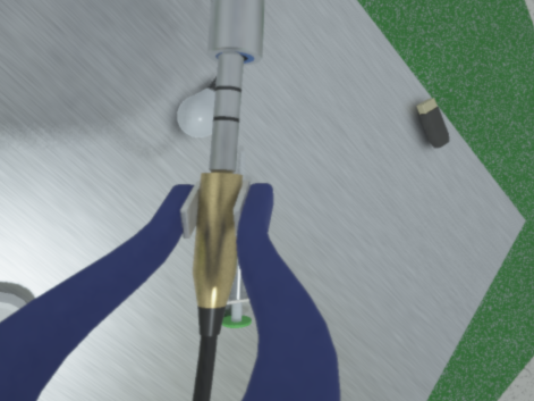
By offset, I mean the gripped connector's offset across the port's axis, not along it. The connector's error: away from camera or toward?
Toward the camera.
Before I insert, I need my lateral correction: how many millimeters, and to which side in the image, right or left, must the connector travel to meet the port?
1.0 mm, right
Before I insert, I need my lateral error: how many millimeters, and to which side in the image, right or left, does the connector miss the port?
1.0 mm, left
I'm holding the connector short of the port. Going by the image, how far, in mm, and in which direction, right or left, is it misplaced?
1.0 mm, left
